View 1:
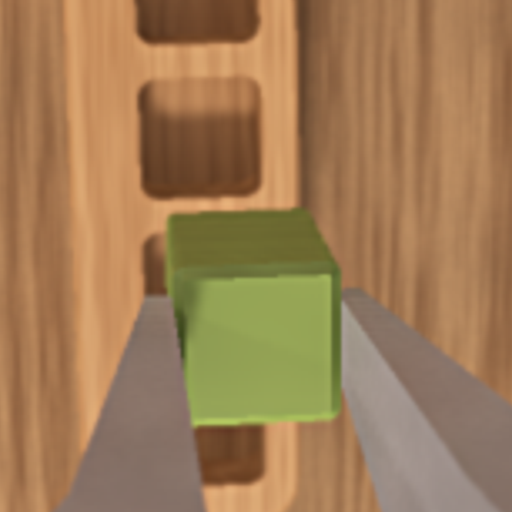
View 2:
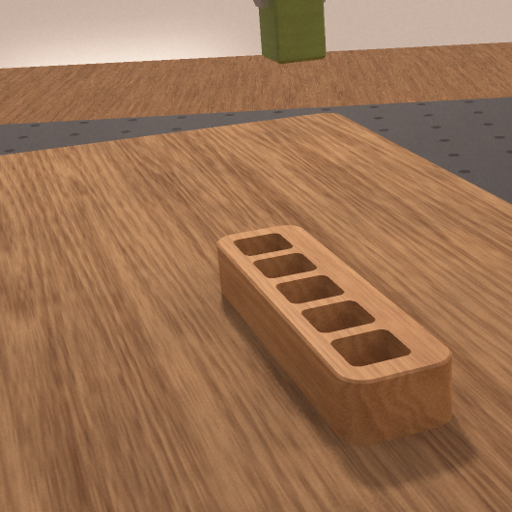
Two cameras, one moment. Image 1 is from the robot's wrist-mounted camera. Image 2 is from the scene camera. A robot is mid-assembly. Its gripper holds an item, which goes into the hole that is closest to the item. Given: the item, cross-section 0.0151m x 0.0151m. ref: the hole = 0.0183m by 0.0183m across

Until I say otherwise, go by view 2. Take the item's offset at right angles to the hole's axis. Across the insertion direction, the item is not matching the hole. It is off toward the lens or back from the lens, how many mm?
Back from the lens, 1 mm.
